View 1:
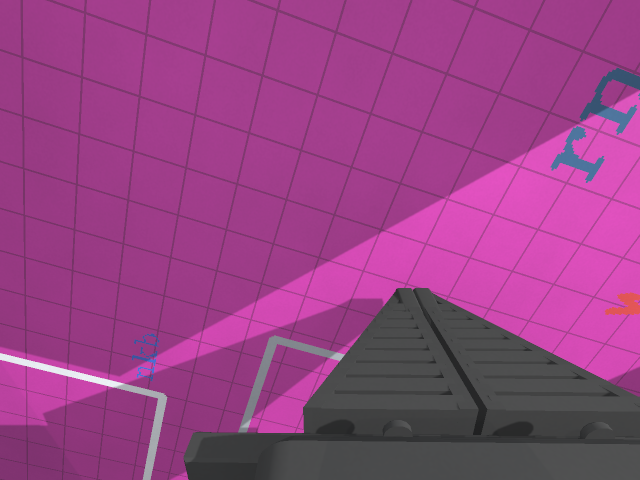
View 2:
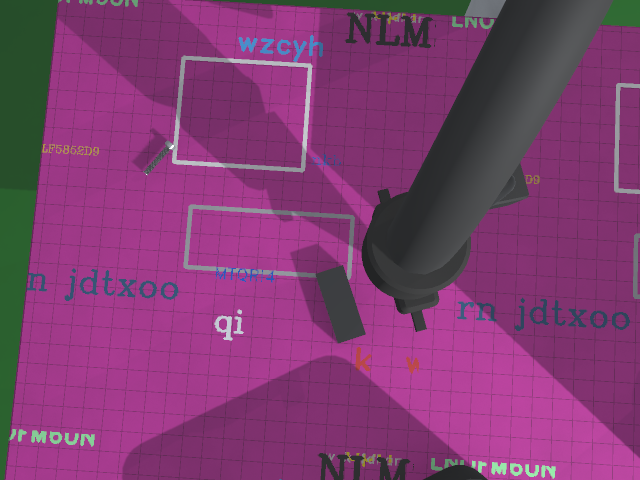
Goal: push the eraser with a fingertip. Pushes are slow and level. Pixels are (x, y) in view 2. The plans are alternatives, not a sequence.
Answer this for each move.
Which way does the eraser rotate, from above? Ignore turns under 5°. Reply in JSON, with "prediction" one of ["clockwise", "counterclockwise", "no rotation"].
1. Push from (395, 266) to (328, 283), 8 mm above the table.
{"prediction": "counterclockwise"}
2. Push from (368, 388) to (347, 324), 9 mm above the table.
{"prediction": "no rotation"}
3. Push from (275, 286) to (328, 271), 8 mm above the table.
{"prediction": "clockwise"}
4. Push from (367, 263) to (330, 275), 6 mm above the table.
{"prediction": "counterclockwise"}
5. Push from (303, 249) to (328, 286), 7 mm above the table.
{"prediction": "no rotation"}
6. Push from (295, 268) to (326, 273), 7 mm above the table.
{"prediction": "clockwise"}
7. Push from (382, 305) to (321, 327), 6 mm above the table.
{"prediction": "clockwise"}
